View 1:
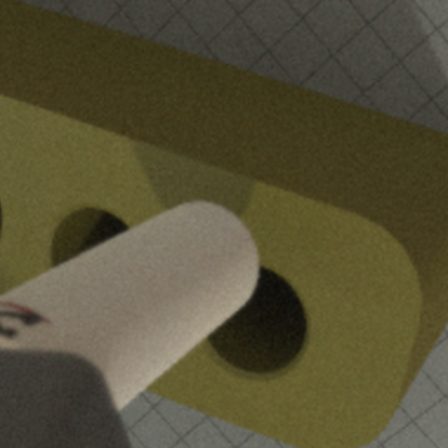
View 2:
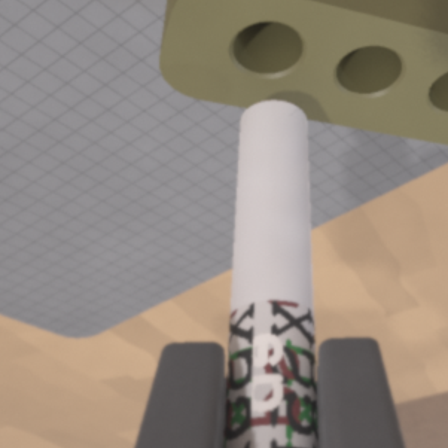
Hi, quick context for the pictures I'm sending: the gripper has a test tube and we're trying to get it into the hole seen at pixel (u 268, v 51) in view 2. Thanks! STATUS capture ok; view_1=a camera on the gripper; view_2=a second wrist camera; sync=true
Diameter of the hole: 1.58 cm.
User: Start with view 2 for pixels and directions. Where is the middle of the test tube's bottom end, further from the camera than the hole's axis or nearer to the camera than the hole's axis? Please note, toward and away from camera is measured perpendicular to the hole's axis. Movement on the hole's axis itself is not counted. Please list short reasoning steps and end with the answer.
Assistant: View 2: tip at [273, 118], hole at [268, 51]
View 1: tip at [205, 259], hole at [250, 321]
Let g be the gap along the axis, d the offset away from view 2's camera, and s the offset to the right in view 2
s ≈ 0.6 mm
In view 2 it looks 15.3 mm out along the axis: 0.67 g + 0.74 d = 15.3
In view 1 it looks -1.0 mm out along the axis: 0.5 g - 0.54 d + 0.68 s = -1.0
Solving: g = 9.9 mm, d = 11.7 mm
Answer: Further

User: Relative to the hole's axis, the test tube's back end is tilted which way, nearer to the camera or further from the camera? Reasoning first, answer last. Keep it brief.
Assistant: If it were straight, the test tube would be seen about 48° from end-on
It's seen about 51° from end-on
Its back end leans 51 - 48 = 3° further from the camera, so its tip points nearer to the camera
Answer: Further

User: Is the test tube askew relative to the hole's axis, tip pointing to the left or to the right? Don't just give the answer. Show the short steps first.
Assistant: Tip at [273, 118]
50 mm back along its center line: [271, 343]
If it were straight, that would be at [284, 337]
The difference has a component of 12.9 px to the left
At about 5.87 px/mm, that's 12.9 / 5.87 = 2.2 mm
Its back end leans asin(2.2 / 50) = 3° that way, so its tip points to the right
Answer: Right

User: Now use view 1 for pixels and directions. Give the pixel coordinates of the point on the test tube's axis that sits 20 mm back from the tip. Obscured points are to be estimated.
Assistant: [137, 303]

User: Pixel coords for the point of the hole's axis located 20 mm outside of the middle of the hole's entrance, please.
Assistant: [189, 378]

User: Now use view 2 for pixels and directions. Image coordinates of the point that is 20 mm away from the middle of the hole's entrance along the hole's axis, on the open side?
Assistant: [271, 117]

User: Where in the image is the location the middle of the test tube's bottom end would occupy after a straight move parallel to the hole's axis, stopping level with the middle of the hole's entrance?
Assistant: [272, 87]

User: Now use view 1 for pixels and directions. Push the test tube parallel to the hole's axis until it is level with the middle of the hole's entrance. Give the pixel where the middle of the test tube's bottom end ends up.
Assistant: [236, 238]

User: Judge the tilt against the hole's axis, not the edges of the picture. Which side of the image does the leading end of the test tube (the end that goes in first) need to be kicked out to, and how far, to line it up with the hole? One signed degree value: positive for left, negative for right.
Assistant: -2°

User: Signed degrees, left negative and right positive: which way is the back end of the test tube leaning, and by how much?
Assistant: +2°
